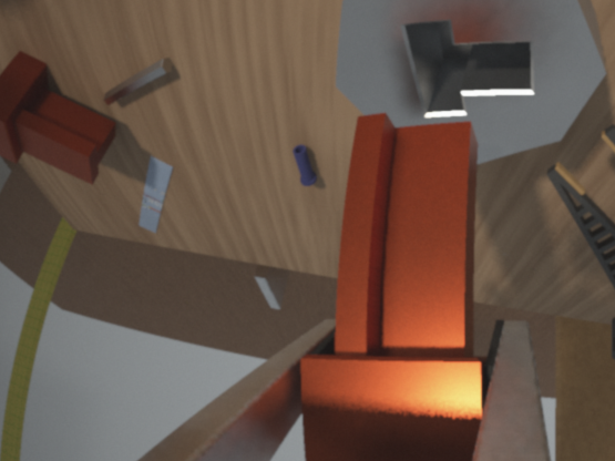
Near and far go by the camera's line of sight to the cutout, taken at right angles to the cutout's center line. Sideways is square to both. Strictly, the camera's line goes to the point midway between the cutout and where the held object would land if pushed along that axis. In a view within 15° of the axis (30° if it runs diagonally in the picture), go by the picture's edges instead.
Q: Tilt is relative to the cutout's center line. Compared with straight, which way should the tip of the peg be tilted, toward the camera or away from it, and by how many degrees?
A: Away from the camera, 15°
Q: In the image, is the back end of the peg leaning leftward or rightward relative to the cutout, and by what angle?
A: Rightward, 7°
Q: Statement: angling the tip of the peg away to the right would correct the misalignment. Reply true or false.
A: true
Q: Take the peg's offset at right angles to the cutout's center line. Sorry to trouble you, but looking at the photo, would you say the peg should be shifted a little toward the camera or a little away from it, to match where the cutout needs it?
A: toward
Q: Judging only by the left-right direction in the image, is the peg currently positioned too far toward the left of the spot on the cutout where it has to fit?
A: Yes
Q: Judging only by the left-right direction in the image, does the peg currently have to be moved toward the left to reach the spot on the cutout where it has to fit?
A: No
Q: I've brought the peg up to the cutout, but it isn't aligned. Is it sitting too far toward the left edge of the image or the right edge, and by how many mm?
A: The left edge, 9.8 mm
